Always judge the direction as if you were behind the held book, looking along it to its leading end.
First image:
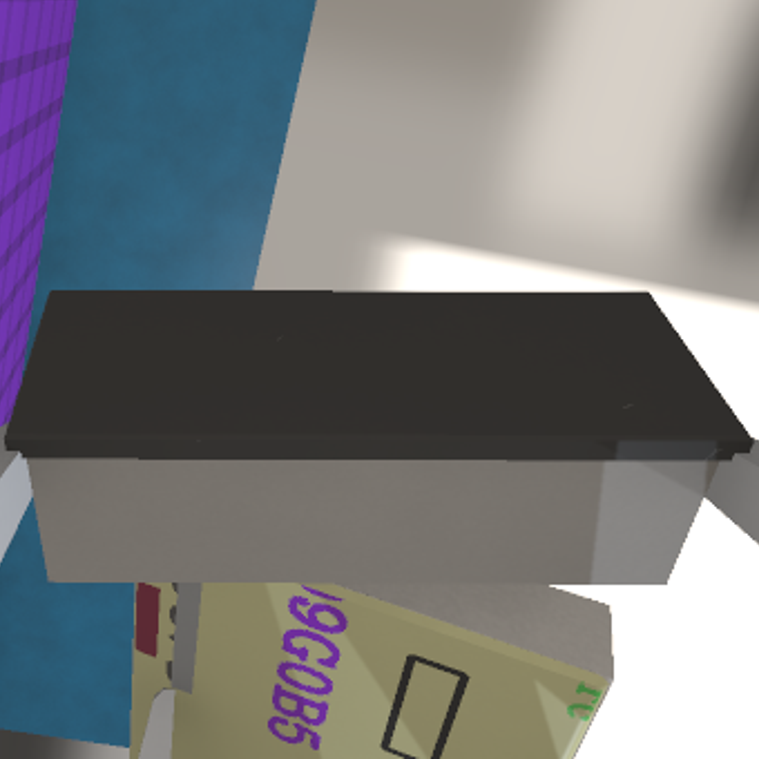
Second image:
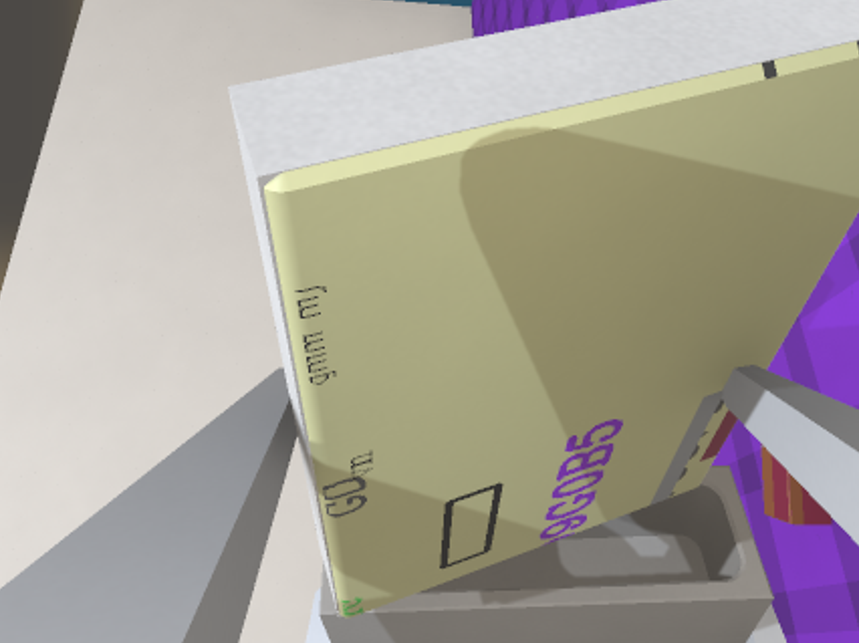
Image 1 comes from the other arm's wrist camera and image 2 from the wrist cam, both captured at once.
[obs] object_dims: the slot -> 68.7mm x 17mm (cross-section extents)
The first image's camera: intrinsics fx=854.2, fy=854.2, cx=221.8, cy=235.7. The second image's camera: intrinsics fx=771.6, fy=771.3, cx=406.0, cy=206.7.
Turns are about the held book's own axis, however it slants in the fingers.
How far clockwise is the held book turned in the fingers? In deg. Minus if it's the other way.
-19
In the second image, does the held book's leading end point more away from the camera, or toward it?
Away
